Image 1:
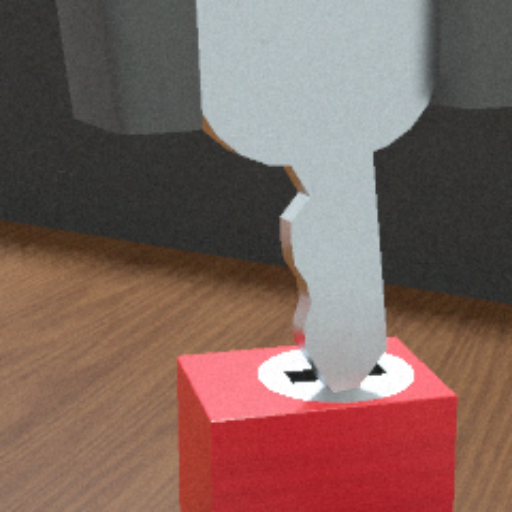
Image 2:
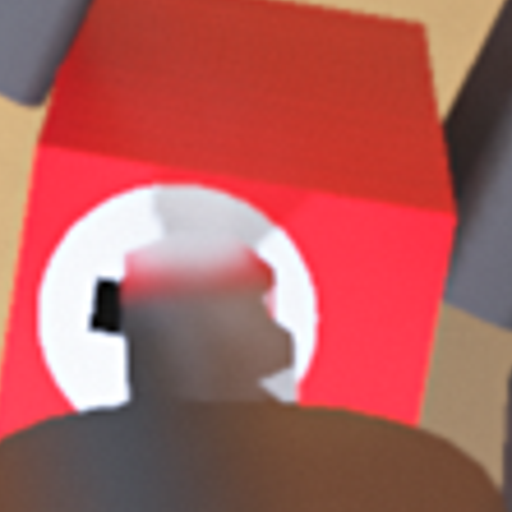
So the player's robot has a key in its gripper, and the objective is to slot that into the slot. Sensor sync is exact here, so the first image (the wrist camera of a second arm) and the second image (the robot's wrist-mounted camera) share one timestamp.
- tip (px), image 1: (340, 385)
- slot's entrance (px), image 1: (336, 373)
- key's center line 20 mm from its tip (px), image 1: (322, 173)
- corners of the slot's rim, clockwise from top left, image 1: (283, 372), (378, 362), (389, 374), (291, 384)
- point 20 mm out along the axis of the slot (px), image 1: (338, 167)
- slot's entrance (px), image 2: (177, 317)
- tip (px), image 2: (202, 253)
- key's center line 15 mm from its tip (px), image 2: (215, 376)
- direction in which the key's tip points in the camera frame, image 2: [-0.04, -0.19, 0.98]
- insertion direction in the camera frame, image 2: [0.03, -0.14, 0.99]
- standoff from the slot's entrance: 0.3 mm
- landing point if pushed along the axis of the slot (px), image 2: (203, 251)
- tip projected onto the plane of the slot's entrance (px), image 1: (340, 388)
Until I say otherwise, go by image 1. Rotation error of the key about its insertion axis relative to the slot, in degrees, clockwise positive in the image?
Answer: -7
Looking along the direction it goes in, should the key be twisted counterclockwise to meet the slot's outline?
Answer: No.
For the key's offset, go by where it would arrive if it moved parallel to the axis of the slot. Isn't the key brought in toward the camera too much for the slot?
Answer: Yes
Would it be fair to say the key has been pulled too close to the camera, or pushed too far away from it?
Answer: pulled
